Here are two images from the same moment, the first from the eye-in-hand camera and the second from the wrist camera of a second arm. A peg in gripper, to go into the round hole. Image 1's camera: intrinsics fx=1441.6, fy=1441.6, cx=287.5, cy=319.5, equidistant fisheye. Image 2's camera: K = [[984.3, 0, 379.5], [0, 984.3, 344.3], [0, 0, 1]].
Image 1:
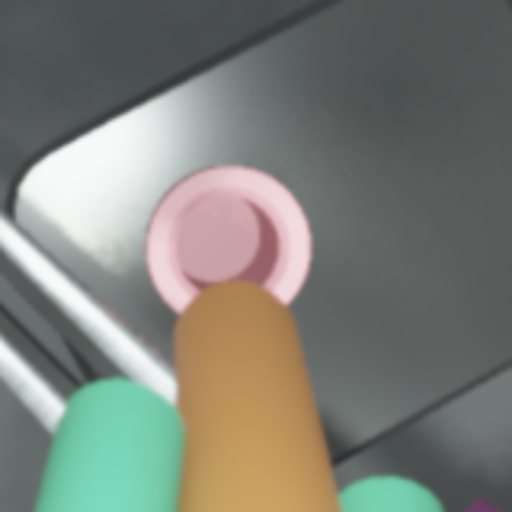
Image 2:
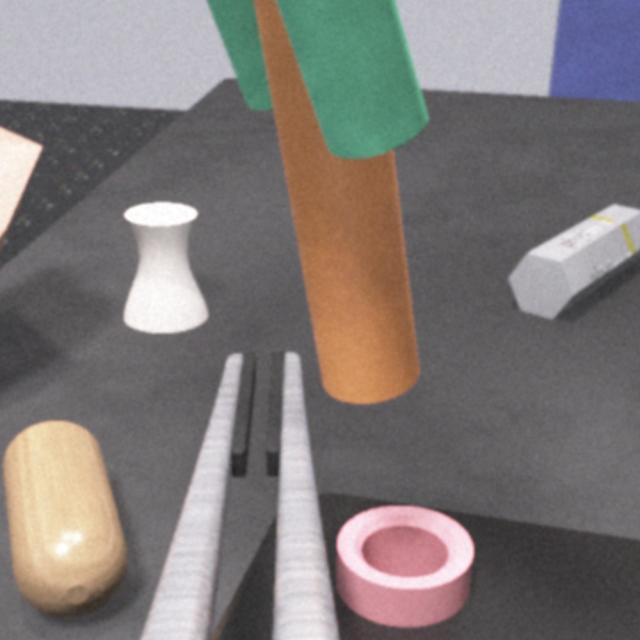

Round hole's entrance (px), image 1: (229, 248)
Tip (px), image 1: (235, 339)
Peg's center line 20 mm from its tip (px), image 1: (243, 407)
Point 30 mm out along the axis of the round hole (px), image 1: (255, 270)
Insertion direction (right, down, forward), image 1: [-0.14, -0.13, 0.98]
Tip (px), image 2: (371, 375)
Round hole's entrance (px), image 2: (405, 544)
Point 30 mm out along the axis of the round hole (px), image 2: (416, 372)
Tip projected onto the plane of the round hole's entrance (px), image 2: (362, 560)
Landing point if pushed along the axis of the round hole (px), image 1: (211, 305)
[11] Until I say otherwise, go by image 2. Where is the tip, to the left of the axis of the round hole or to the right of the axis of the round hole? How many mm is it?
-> Left, 6 mm
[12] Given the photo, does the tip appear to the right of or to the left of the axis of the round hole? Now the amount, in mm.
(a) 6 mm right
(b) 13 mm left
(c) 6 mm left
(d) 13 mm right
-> c
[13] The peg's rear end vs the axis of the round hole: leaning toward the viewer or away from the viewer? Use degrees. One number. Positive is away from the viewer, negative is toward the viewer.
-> -6
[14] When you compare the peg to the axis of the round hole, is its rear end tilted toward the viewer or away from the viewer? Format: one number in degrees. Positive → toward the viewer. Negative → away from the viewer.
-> 6
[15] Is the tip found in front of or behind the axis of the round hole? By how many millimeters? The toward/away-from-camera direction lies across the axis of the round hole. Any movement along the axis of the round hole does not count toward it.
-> In front, 4 mm
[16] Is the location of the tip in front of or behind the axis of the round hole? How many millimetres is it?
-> In front, 4 mm
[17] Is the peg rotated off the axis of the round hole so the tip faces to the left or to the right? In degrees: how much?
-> Right, 9°
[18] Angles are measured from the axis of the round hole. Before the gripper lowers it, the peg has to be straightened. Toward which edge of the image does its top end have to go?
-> Right
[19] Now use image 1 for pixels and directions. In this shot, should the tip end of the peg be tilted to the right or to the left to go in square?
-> It should be tilted to the left.
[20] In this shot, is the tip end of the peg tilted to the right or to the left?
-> It's tilted to the right.
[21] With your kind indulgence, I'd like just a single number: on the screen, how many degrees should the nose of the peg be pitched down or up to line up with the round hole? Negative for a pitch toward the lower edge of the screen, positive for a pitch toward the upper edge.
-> -11°
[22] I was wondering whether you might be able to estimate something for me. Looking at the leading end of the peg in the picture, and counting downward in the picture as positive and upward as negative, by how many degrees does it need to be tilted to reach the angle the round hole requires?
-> +11°
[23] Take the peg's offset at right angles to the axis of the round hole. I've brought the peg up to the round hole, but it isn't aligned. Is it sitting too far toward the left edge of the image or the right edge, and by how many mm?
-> The left edge, 2 mm
